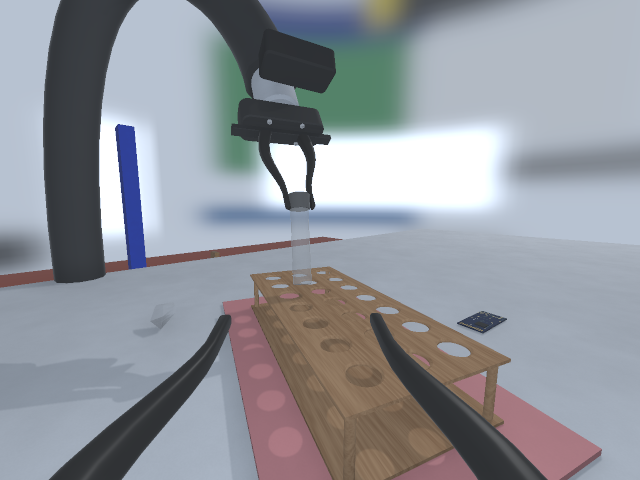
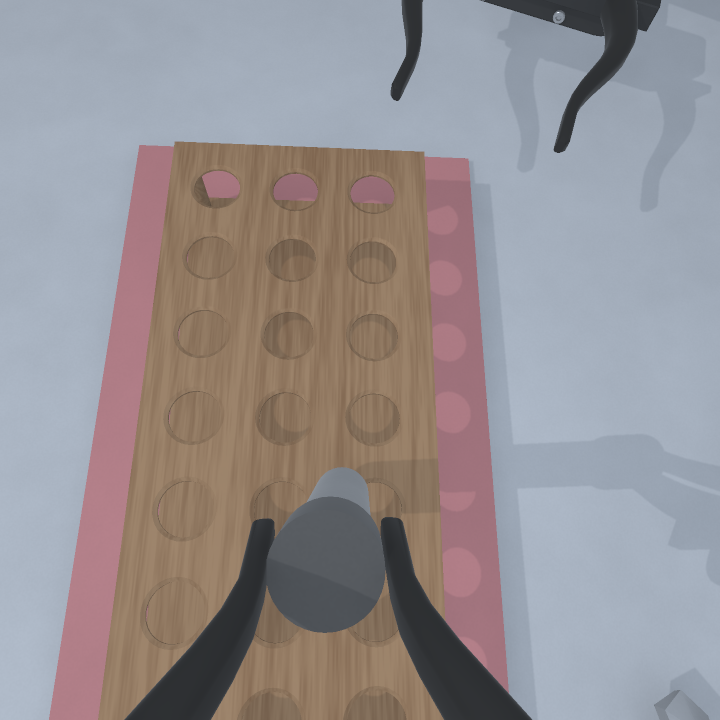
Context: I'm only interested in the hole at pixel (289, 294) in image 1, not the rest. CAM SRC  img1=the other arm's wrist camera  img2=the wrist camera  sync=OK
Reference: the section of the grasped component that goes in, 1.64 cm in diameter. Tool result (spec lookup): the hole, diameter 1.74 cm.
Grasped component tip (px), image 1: (302, 284)
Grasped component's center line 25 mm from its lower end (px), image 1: (301, 256)
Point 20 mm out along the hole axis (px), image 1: (289, 272)
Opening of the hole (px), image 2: (375, 508)
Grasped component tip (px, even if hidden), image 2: (341, 493)
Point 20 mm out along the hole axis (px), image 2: (380, 503)
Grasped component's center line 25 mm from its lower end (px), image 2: (338, 508)
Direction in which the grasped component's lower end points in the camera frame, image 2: [-0.01, 0.08, 1.00]
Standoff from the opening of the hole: 9.2 mm
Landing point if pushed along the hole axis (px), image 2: (341, 496)
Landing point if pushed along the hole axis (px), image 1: (302, 294)
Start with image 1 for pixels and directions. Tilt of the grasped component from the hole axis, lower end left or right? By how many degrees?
2° right
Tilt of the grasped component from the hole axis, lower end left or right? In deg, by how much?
2° right
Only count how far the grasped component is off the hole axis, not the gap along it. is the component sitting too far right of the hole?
yes
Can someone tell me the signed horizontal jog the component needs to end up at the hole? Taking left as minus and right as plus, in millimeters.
-11.7 mm
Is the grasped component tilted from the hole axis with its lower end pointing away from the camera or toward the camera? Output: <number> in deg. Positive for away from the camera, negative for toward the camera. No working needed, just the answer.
-15
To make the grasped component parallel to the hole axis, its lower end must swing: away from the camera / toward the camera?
Away
